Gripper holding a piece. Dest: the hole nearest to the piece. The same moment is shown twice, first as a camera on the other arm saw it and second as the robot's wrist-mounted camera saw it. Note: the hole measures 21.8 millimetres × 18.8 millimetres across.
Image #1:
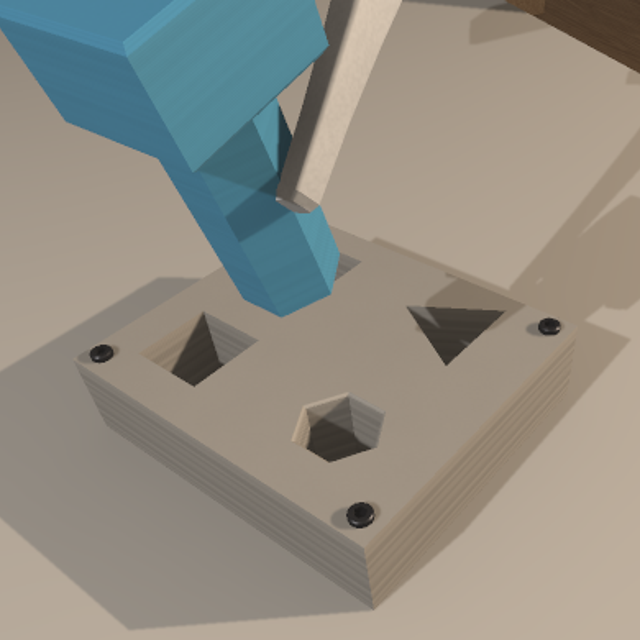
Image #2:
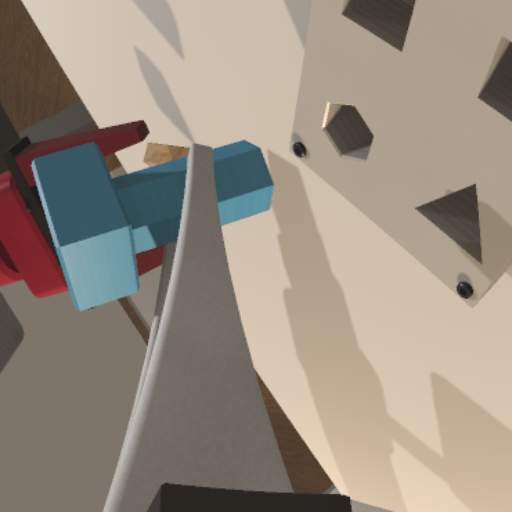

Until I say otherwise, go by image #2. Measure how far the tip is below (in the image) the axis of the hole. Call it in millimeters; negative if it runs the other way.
-3.4
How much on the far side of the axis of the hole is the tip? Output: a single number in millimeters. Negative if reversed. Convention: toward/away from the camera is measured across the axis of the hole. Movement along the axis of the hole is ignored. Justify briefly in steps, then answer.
Image #2: tip at (257, 174), hole at (347, 132)
Image #1: tip at (292, 276), hole at (339, 425)
Let g be the gap along the axis, d the offset away from image #2's camera, and s the offset downward in image #2
s ≈ -3.4 mm
In image #2 it looks 27.4 mm out along the axis: 0.78 g + 0.63 d + 0.01 s = 27.4
In image #1 it looks 30.5 mm out along the axis: 0.7 g - 0.7 d + 0.12 s = 30.5
Solving: g = 39.2 mm, d = -5.0 mm
Answer: -5.0
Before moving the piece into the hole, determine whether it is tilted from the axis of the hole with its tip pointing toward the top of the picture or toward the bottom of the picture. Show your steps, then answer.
Tip at (257, 174)
50 mm back along its center line: (83, 228)
If it were straight, that would be at (104, 266)
The difference has a component of 44.9 px toward the top of the picture
At about 3.96 px/mm, that's 44.9 / 3.96 = 11.3 mm
Its back end leans asin(11.3 / 50) = 13° that way, so its tip points toward the bottom of the picture
Answer: down
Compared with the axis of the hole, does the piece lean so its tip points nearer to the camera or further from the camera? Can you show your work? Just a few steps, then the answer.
If it were straight, the piece would be seen about 61° from end-on
It's seen about 69° from end-on
Its back end leans 69 - 61 = 8° further from the camera, so its tip points nearer to the camera
Answer: nearer
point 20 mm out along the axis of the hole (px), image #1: (328, 360)
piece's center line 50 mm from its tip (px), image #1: (165, 25)
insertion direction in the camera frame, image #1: [0.03, 0.68, 0.74]
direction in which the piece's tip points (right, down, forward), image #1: [0.19, 0.50, 0.85]
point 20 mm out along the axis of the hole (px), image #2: (303, 159)
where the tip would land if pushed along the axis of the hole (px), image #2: (349, 118)
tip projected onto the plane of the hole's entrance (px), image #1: (319, 416)
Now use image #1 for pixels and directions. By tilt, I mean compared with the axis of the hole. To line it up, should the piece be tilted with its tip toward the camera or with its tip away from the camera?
Tilt it 10° with its tip toward the camera.
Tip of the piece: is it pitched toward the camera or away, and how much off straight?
Away, 10°
